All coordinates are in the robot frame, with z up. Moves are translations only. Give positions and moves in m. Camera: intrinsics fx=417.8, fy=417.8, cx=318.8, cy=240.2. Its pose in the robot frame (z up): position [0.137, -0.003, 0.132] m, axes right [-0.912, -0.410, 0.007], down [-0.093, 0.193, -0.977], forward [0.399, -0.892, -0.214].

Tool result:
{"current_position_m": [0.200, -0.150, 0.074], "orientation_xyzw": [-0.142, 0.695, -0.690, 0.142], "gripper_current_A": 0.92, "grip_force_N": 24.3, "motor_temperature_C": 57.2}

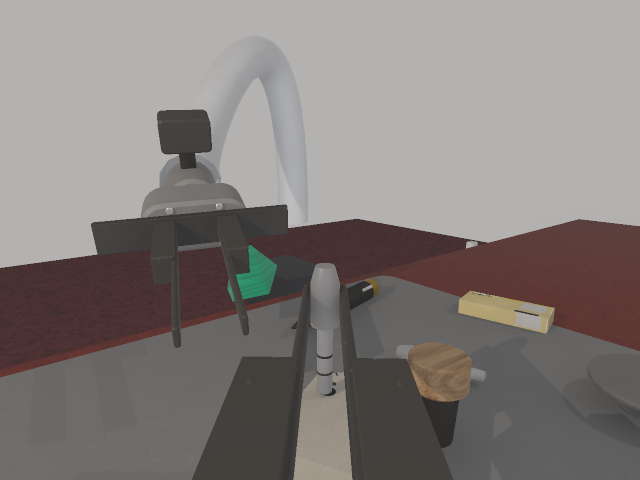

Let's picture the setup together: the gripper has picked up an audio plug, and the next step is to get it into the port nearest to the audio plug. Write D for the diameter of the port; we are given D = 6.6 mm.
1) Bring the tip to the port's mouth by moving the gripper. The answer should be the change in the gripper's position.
[-0.001, -0.002, -0.001]
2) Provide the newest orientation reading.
[-0.142, 0.695, -0.690, 0.142]
